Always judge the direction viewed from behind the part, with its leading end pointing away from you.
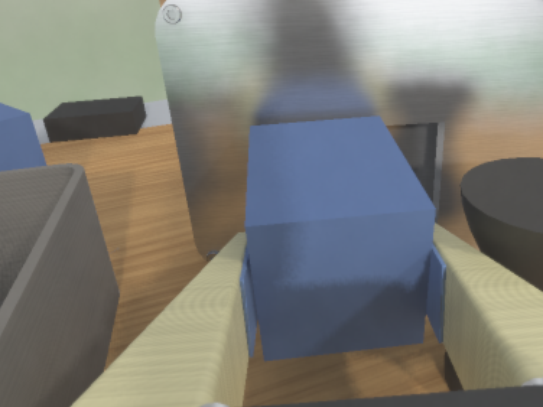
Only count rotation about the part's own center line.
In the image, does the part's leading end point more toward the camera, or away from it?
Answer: away
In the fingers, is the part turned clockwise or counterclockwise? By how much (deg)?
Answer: 0 degrees
